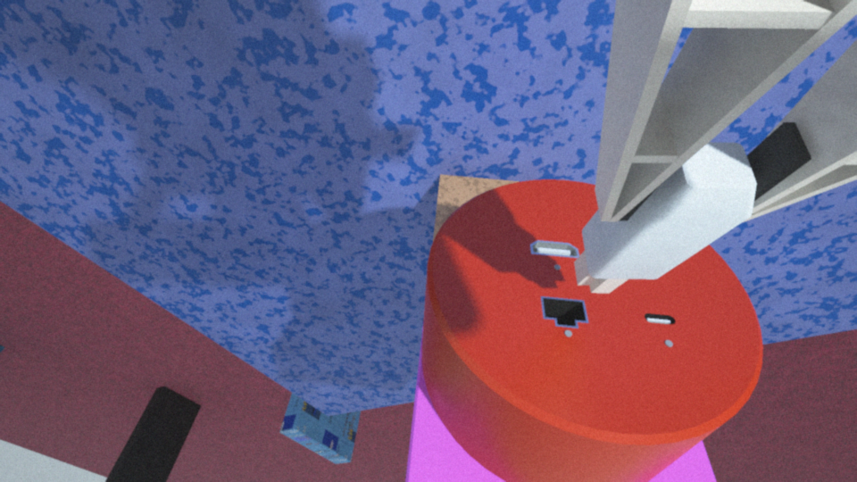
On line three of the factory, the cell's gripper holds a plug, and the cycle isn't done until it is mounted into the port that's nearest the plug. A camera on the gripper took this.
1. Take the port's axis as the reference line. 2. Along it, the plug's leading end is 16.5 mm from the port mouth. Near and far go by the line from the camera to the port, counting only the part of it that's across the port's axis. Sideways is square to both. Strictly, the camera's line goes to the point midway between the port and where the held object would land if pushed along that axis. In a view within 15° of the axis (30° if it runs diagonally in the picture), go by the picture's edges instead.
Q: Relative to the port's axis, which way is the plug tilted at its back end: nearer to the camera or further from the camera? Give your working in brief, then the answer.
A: If it were straight, the plug would be seen about 46° from end-on
It's seen about 29° from end-on
Its back end leans 46 - 29 = 17° nearer to the camera, so its tip points further from the camera
Answer: nearer

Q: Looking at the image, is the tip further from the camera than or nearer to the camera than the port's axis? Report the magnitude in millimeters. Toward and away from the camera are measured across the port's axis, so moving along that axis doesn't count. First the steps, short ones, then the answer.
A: Tip at x=596, y=273, port at x=564, y=309
Gap along the axis ≈ 16.5 mm
Pushed straight in, it lands at x=579, y=309
Its miss has a component of 6.7 px further from the camera
Scale that way ≈ 2.54 px/mm
Offset = 6.7 / 2.54 = 2.6 mm
Answer: 2.6 mm further

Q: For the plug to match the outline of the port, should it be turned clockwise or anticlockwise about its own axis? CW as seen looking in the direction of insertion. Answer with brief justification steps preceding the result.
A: Across its tip, its midline runs from x=594, y=258 to x=599, y=289
Matched to the port, that would run from x=595, y=259 to x=597, y=289
So it's rolled about 5° anticlockwise
Answer: clockwise

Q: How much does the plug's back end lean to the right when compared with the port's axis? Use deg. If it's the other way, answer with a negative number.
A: +9
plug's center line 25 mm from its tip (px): x=638, y=235
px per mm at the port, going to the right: 3.5
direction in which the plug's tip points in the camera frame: [-0.02, 0.42, 0.91]
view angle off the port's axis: 40°
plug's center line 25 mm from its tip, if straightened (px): x=630, y=205
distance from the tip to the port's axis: 4.6 mm
